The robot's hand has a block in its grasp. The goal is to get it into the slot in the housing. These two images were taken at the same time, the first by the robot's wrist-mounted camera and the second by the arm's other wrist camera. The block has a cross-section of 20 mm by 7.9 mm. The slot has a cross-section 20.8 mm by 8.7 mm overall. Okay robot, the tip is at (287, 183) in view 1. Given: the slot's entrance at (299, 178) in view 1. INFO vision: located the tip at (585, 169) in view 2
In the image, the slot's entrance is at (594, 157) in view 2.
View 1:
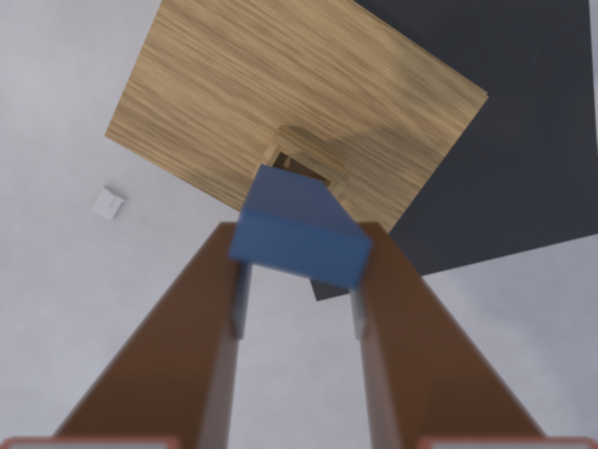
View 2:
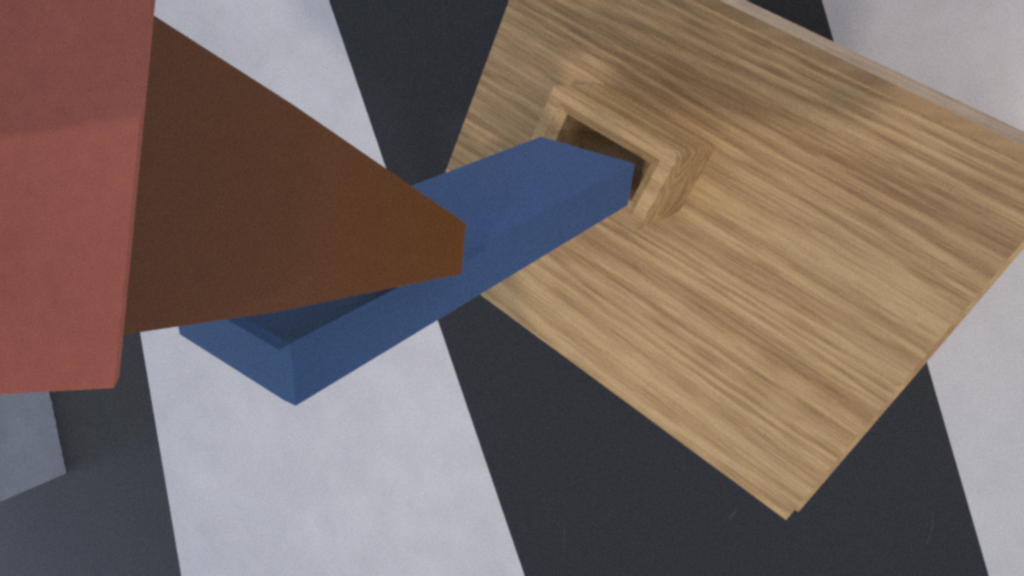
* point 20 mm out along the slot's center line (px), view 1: (297, 195)
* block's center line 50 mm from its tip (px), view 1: (293, 214)
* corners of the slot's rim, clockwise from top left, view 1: (280, 152), (331, 183), (318, 203), (267, 173)
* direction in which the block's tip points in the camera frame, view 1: [-0.05, -0.22, 0.97]
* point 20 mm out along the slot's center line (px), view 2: (546, 167)
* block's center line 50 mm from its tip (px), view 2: (399, 258)
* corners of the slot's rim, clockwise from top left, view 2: (562, 114), (647, 164), (627, 202), (546, 152)
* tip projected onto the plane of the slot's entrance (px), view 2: (610, 163)
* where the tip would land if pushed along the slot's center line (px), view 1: (289, 175)
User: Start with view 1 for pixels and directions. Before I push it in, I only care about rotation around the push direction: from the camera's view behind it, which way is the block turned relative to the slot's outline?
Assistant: Counterclockwise
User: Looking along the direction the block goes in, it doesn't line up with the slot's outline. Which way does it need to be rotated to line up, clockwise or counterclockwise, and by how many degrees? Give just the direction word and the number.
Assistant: clockwise 15
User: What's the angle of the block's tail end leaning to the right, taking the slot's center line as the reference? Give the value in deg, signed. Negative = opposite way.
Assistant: 5
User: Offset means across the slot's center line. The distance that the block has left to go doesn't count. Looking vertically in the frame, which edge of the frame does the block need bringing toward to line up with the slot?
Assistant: The bottom edge
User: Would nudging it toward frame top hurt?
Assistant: Yes
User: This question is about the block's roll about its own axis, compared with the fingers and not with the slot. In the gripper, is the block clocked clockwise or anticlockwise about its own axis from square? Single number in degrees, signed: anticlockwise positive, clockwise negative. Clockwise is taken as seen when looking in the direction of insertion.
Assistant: -16
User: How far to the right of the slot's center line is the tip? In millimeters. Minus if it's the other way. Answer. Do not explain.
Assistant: -3.5
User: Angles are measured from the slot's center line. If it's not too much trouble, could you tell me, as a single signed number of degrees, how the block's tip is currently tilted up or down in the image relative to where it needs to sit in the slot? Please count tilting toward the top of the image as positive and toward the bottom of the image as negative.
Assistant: -8°
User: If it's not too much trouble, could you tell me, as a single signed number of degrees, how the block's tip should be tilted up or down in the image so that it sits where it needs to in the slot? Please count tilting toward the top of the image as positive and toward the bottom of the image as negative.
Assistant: +8°
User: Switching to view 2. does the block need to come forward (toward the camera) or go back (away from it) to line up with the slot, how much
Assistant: back, 3.3 mm
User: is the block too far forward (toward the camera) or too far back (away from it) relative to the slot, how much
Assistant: too far forward, 3.3 mm
